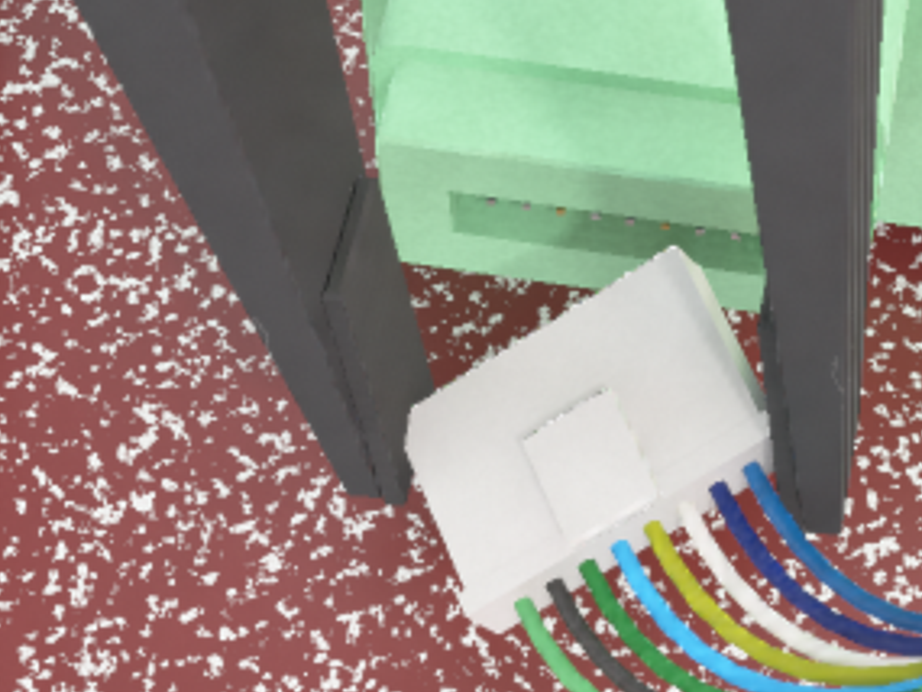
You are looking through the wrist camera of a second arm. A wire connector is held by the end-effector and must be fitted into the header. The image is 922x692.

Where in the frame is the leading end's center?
[545, 341]

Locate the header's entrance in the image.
[609, 234]

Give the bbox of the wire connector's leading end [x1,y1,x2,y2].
[391, 242, 700, 436]

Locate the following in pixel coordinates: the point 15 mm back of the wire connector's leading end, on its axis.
[616, 495]

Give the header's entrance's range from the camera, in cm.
25.0 cm

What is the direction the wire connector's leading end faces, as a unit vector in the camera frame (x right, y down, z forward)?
[-0.38, -0.80, 0.46]

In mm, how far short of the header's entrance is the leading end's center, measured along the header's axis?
15.4 mm

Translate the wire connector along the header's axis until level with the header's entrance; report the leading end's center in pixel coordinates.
[579, 187]

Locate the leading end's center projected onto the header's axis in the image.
[577, 387]

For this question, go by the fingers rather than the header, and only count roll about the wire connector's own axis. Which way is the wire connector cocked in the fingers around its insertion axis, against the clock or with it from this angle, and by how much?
Against the clock, 16°

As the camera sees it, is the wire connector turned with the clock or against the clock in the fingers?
against

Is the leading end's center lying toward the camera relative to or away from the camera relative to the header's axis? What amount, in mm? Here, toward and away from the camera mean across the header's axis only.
Toward, 5.9 mm

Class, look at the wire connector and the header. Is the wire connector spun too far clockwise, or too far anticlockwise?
anticlockwise
